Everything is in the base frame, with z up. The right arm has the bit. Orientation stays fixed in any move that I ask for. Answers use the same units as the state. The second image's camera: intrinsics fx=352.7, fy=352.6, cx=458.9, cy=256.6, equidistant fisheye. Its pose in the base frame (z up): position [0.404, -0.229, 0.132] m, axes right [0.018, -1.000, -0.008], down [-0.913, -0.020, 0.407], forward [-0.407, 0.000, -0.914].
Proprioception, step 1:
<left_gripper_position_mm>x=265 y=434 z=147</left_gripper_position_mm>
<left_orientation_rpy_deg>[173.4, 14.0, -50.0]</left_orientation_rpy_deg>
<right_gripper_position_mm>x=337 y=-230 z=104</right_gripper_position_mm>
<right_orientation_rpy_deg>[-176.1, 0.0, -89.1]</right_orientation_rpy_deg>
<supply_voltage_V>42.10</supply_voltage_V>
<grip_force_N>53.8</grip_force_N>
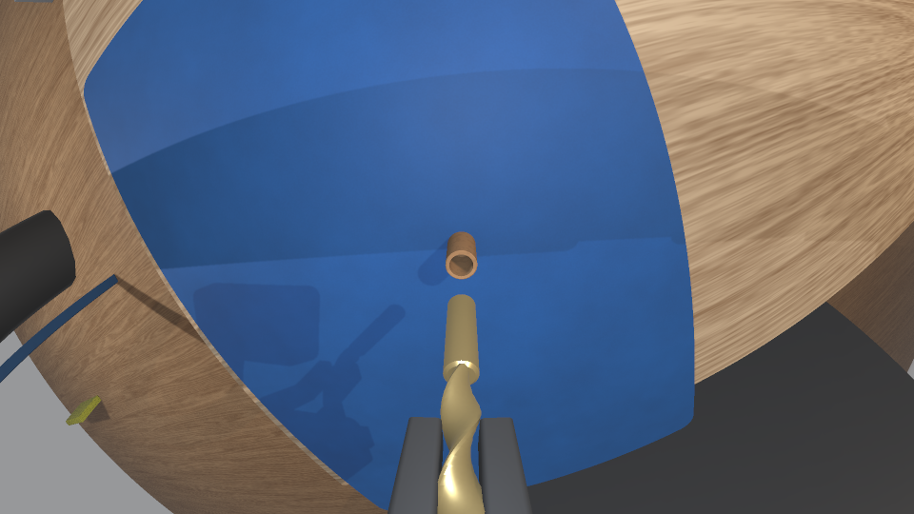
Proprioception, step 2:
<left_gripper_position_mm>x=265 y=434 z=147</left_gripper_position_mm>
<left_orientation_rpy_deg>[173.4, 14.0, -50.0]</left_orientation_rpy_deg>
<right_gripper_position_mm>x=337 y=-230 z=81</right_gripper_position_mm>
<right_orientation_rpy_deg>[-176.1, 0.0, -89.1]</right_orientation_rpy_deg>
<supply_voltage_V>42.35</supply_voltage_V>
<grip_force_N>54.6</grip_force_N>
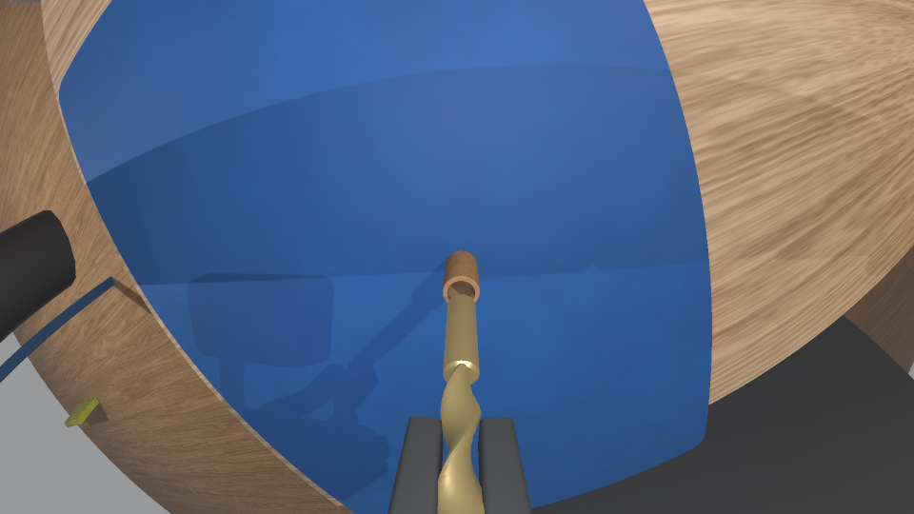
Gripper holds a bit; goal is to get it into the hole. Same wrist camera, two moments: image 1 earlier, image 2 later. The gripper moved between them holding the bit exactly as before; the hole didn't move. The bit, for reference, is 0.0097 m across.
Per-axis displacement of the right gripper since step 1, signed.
x=0 y=0 z=-23
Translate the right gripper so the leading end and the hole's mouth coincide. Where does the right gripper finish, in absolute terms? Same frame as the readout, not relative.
x=339 y=-230 z=77
